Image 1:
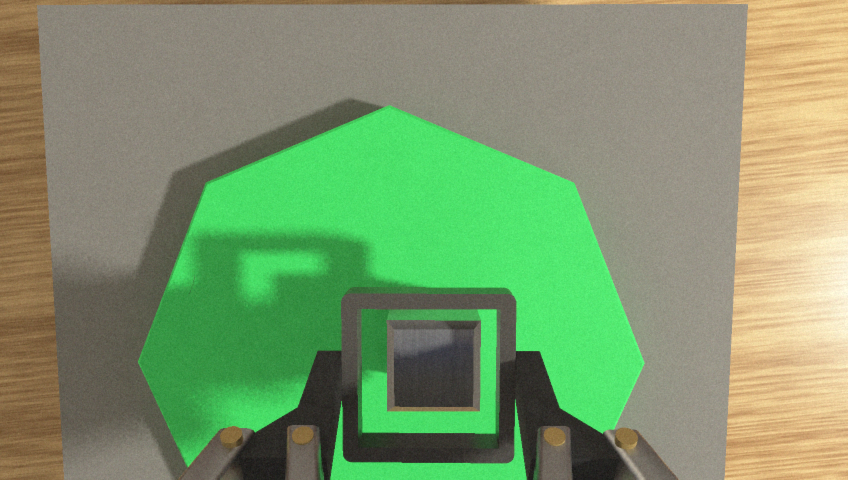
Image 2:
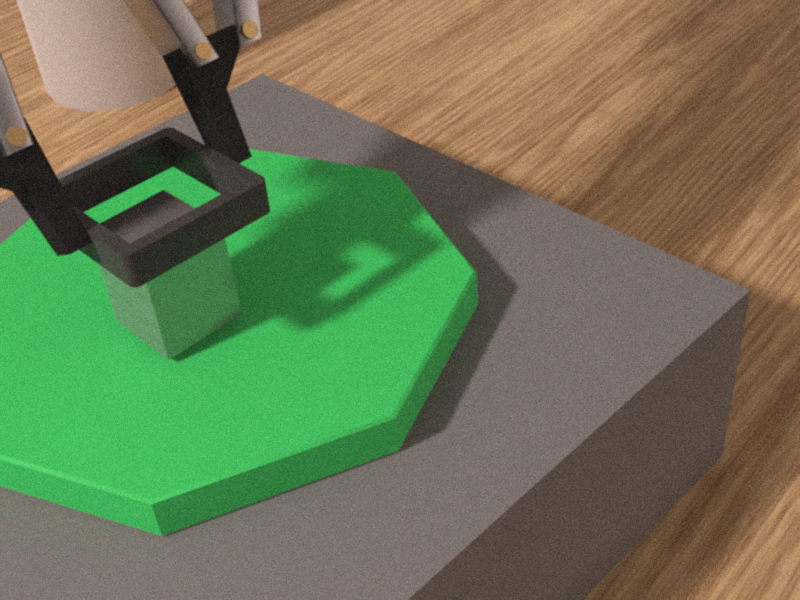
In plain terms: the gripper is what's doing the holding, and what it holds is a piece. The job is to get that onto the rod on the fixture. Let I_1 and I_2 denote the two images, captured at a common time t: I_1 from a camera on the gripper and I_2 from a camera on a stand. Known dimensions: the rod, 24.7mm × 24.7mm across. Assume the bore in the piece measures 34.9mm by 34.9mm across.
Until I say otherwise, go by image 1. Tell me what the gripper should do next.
It's lined up and straight, so push it straight on.
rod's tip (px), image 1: (433, 368)
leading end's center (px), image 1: (428, 368)
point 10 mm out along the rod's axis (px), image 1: (434, 380)
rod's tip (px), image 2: (153, 221)
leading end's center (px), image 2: (157, 217)
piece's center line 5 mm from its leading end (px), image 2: (153, 201)
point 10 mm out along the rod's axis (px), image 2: (144, 188)
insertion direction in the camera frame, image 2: [0.07, 0.77, 0.63]
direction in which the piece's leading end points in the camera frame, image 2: [0.06, 0.77, 0.63]
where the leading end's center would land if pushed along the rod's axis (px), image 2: (157, 219)
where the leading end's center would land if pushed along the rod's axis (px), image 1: (428, 367)
